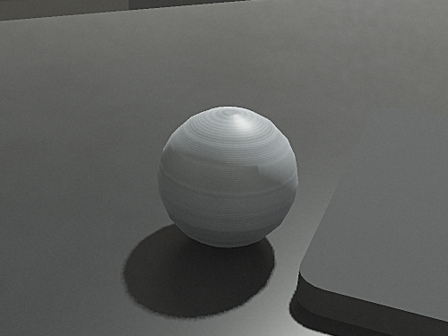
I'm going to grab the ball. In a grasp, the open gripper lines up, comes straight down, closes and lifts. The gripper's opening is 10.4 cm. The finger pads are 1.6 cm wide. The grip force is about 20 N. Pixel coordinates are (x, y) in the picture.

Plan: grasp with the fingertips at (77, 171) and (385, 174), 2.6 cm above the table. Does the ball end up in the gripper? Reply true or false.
true
